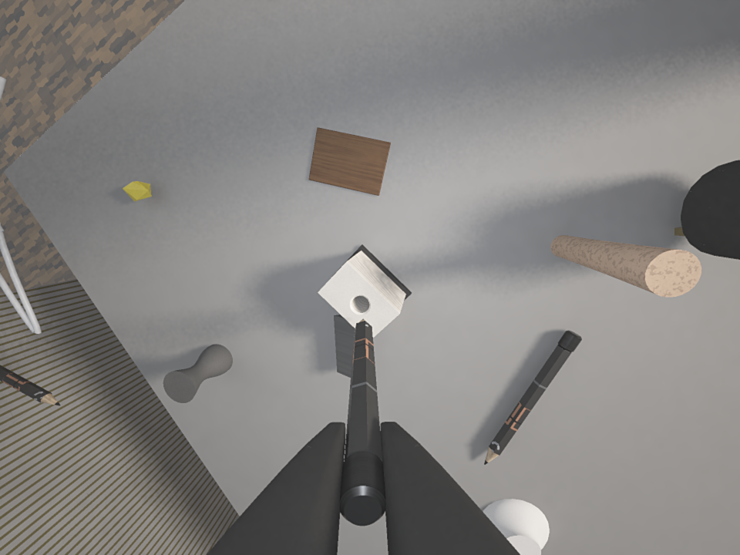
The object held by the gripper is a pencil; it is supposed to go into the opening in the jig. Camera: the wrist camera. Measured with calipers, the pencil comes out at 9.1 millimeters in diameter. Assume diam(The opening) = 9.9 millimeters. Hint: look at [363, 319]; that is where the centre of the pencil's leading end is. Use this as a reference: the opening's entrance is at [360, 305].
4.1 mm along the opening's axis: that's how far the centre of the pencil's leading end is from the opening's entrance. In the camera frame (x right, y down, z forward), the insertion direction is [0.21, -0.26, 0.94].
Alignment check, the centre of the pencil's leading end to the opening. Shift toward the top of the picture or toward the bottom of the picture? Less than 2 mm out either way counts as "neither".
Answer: Up

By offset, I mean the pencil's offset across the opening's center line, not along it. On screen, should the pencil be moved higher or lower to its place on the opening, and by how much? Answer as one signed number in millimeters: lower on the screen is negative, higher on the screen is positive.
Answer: +6.5 mm

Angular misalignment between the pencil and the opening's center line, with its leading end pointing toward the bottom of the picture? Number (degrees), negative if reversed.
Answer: +4

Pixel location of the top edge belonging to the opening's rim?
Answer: [360, 296]

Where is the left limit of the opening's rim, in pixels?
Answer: [351, 304]

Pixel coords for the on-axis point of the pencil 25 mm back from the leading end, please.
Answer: [363, 338]

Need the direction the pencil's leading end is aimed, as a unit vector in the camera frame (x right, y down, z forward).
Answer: [-0.02, -0.20, 0.98]

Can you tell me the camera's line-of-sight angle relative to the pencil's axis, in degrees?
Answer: 20°

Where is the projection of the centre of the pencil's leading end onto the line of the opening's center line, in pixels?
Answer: [358, 307]

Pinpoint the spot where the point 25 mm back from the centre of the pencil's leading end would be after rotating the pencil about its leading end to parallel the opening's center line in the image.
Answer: [350, 341]

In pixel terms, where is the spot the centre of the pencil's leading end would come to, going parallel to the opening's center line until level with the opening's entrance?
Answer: [364, 316]
